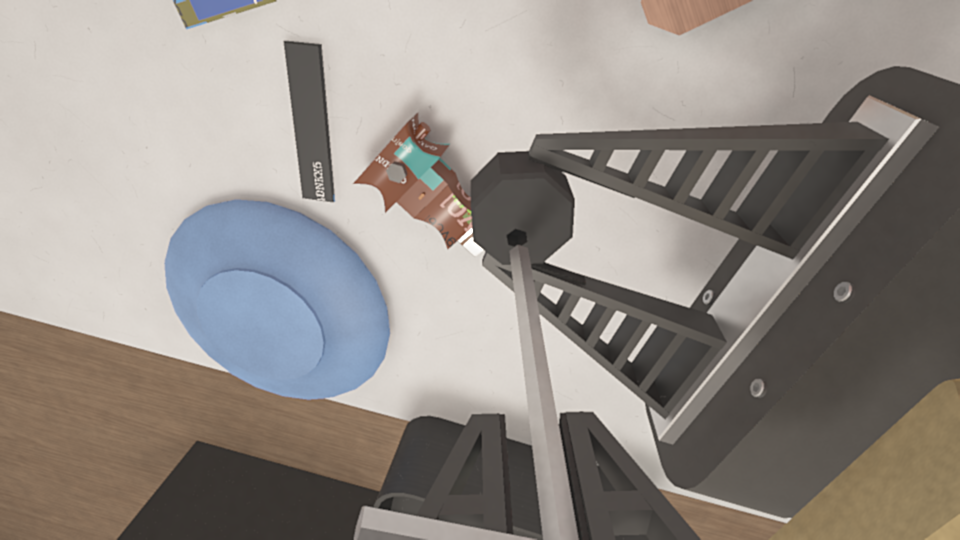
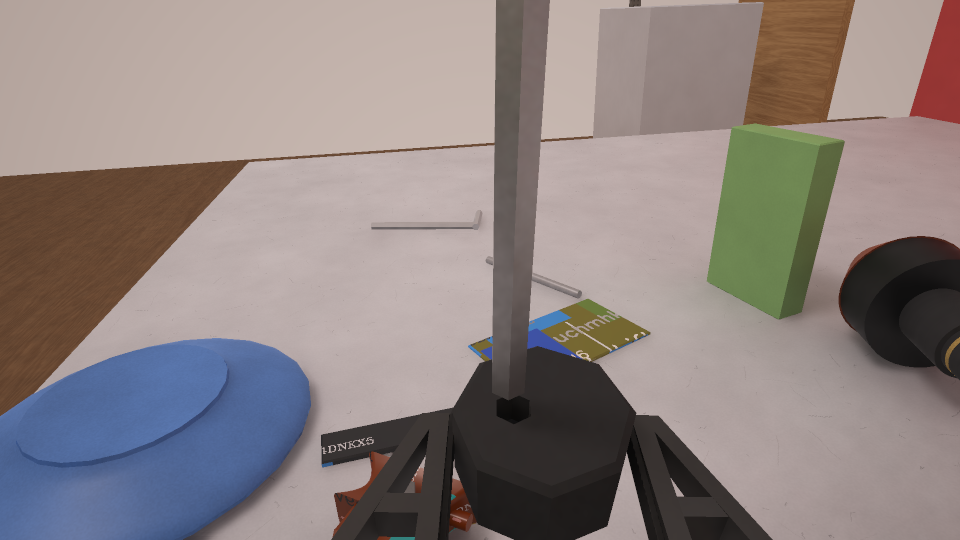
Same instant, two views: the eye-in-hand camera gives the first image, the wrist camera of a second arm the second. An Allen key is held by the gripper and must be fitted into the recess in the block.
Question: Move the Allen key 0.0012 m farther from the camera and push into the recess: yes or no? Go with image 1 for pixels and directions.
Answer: No. That move goes the wrong way. Shift the Allen key 0.0012 m closer to the camera. Then guide it straight in.
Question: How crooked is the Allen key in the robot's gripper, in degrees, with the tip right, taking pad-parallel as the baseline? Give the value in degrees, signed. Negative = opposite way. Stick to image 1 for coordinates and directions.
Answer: 0.0
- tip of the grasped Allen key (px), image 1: [519, 253]
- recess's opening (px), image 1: [516, 238]
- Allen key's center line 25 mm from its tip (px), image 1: [528, 313]
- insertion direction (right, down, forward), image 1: [-0.02, -0.55, 0.84]
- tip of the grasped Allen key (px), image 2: [507, 387]
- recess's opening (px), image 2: [513, 408]
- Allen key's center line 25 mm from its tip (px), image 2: [513, 246]
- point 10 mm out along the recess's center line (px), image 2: [515, 362]
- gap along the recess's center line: 0.0055 m
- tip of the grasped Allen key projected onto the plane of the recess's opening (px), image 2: [506, 411]
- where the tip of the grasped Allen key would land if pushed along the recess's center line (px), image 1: [517, 242]
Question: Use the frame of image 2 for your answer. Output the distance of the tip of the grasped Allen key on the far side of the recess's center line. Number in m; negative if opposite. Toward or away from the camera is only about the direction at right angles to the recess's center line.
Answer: -0.0007
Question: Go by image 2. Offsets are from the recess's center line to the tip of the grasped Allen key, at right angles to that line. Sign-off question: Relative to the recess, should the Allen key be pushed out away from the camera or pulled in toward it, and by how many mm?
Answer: Out away from the camera, 0.7 mm
